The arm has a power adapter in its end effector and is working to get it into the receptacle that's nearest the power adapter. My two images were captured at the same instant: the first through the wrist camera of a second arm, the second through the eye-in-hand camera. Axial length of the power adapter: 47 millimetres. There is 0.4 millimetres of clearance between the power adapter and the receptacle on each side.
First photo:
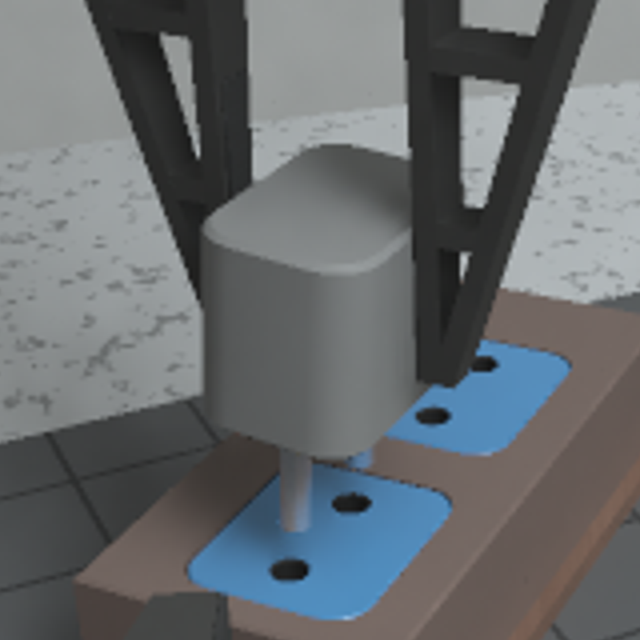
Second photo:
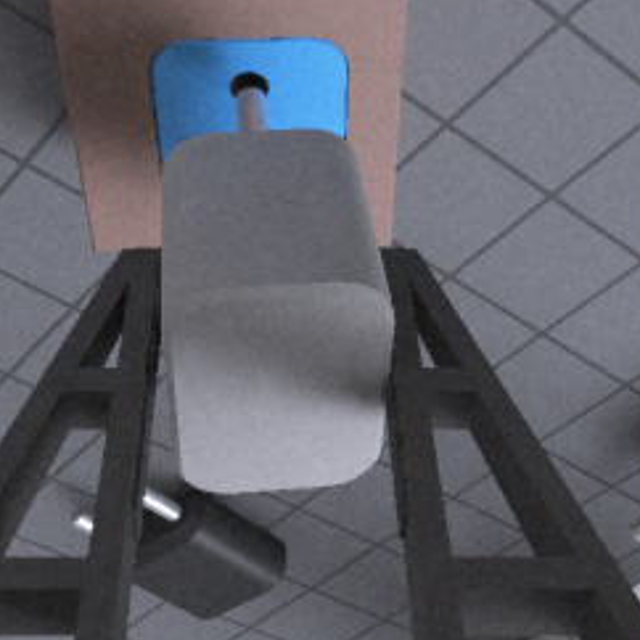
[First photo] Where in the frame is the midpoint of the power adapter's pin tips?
(327, 494)

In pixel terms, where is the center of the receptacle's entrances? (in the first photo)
(321, 536)

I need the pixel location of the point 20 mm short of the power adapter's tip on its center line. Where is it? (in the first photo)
(331, 374)

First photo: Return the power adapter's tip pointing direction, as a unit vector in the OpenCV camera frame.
[-0.06, 0.84, 0.54]

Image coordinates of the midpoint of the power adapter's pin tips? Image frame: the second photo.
(251, 150)

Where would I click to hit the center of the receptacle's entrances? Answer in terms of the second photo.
(251, 138)

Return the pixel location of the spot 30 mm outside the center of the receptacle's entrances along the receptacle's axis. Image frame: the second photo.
(248, 277)

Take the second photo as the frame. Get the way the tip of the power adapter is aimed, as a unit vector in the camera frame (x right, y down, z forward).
[-0.08, -0.62, 0.78]

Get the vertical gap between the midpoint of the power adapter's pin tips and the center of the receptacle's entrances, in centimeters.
0.59

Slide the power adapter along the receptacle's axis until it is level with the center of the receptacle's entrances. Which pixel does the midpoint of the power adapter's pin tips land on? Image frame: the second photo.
(251, 127)

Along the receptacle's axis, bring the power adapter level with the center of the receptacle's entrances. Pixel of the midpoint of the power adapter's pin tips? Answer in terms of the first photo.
(329, 528)

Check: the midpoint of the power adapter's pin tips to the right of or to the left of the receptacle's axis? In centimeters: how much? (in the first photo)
0.12 cm right

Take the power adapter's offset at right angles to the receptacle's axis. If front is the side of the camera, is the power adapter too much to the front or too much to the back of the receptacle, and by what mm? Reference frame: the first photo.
Too much to the back, 1.9 mm.

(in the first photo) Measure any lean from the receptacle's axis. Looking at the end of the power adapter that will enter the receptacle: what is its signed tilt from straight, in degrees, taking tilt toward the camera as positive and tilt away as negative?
-2°

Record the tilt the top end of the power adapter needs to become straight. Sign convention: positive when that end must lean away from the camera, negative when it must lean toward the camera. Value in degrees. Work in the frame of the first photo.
2°

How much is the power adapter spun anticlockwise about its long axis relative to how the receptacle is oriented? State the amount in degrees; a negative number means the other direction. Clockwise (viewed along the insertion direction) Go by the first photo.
-1
